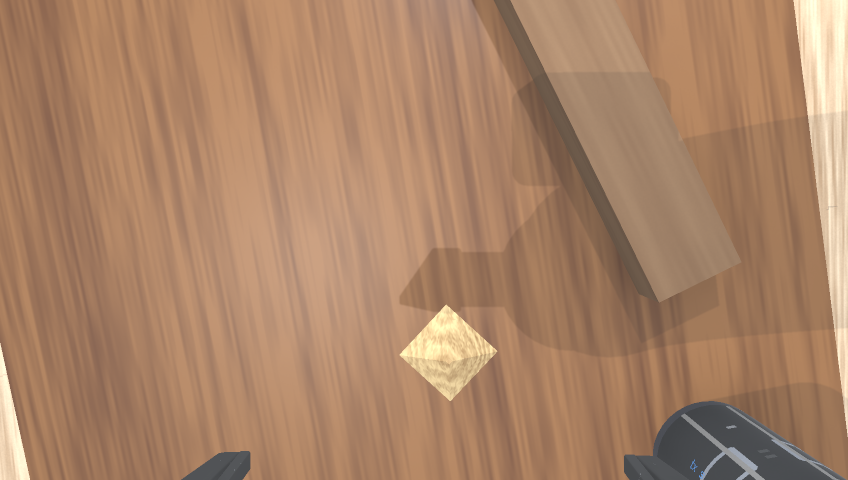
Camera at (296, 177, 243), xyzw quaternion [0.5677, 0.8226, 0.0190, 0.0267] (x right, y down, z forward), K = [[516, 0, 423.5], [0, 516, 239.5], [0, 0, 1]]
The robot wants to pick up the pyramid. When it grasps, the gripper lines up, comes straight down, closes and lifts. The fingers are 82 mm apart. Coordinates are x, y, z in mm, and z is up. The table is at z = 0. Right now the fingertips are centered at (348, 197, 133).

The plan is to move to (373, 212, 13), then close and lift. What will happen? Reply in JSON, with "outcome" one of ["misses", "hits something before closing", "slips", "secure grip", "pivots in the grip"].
{"outcome": "misses"}

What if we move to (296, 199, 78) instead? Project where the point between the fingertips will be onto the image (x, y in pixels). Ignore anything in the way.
(499, 231)

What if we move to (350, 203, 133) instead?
(456, 478)
